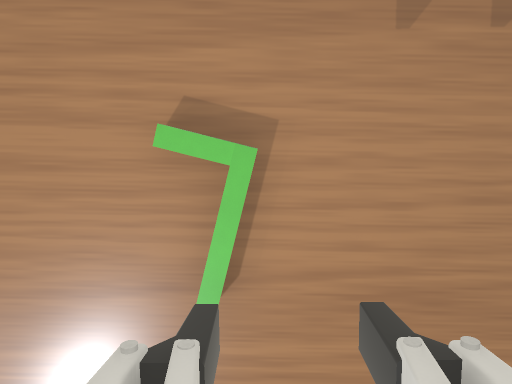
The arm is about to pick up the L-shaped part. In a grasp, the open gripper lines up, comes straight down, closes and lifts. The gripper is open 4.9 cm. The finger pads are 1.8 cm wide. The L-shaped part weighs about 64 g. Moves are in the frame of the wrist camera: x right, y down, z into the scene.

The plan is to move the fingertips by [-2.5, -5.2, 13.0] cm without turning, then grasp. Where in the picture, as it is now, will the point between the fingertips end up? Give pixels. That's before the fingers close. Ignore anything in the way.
[235, 186]

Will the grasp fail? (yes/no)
yes
